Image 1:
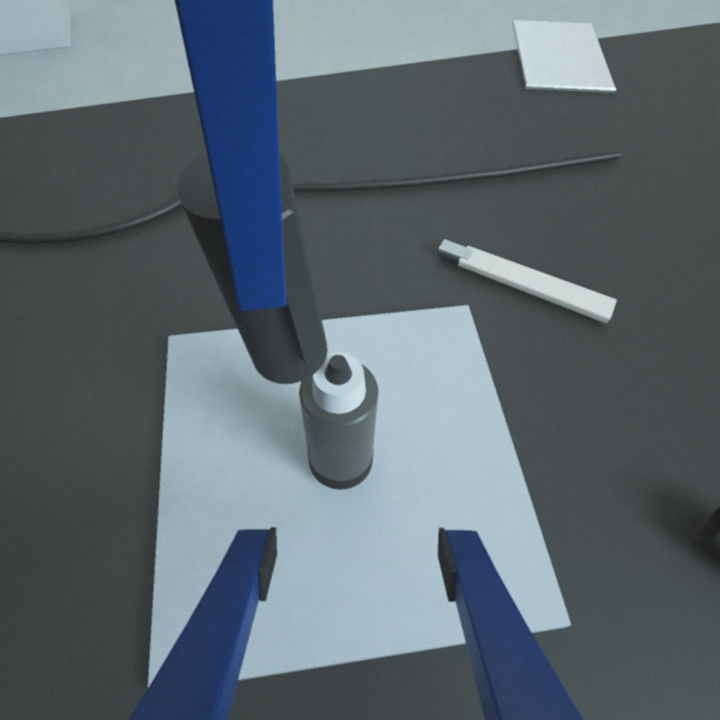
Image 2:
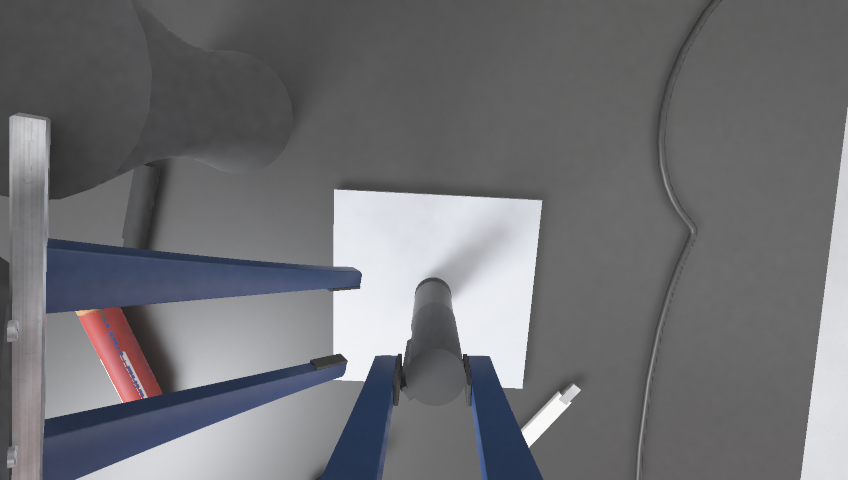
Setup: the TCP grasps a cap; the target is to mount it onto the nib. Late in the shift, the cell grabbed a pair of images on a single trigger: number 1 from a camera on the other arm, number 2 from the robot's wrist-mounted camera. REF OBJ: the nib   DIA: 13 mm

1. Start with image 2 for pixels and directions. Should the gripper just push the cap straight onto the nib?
Not yet. Tilt the cap's rear end 5° away from the camera, pivoting on its leading end. Shift the cap 0.7 mm left and 10.2 mm away from the camera. Then guide it straight on.
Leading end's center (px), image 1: (290, 351)
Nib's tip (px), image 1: (338, 361)
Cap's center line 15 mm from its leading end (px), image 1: (276, 309)
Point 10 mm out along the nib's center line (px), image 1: (337, 335)
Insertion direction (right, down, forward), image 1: [-0.02, 0.55, 0.84]
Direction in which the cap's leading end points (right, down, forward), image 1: [0.07, 0.53, 0.84]
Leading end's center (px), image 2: (434, 322)
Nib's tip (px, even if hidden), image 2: (432, 340)
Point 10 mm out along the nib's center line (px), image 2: (432, 352)
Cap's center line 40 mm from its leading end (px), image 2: (435, 368)
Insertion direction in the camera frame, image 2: [0.00, -0.19, 0.98]
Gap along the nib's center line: 5.5 mm
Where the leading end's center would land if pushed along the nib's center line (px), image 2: (434, 317)
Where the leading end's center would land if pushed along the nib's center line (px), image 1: (292, 365)
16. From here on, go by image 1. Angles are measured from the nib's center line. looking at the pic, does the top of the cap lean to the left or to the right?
left
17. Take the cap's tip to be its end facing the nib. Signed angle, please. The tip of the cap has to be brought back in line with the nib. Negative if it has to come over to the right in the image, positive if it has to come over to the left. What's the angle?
5°
